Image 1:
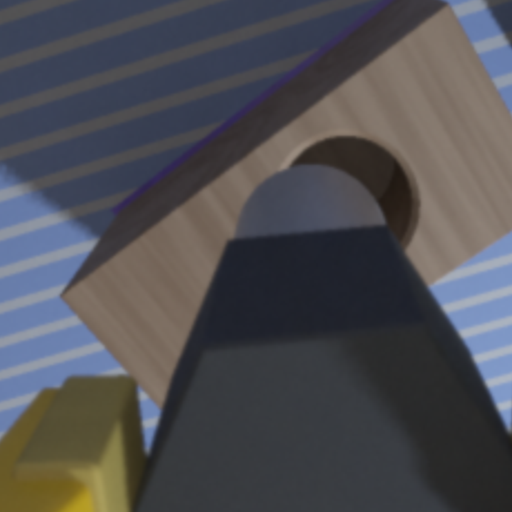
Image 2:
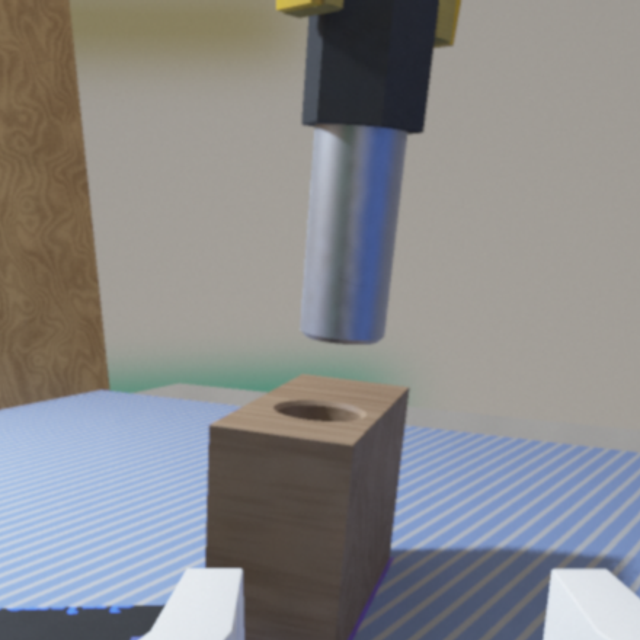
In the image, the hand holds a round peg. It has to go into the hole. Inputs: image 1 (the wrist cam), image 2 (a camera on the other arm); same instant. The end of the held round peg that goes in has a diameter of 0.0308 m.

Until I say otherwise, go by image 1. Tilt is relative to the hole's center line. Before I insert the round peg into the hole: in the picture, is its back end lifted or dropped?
Lifted

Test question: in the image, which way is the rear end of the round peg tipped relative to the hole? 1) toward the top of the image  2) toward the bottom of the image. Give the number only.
1

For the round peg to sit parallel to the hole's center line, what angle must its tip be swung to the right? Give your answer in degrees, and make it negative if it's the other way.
1.0

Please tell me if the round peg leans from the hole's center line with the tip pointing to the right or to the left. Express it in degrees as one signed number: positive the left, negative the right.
1.0
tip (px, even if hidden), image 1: [311, 241]
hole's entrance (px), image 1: [345, 208]
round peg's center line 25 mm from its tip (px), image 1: [313, 274]
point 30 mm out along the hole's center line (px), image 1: [350, 245]
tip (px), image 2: [341, 337]
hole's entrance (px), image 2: [320, 410]
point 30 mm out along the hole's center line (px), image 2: [326, 327]
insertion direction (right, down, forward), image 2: [-0.07, 0.93, 0.35]
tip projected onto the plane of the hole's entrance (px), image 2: [335, 408]
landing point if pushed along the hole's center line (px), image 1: [310, 209]

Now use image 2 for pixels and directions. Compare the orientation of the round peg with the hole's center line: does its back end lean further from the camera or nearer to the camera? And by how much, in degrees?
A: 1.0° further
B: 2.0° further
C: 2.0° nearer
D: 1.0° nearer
C
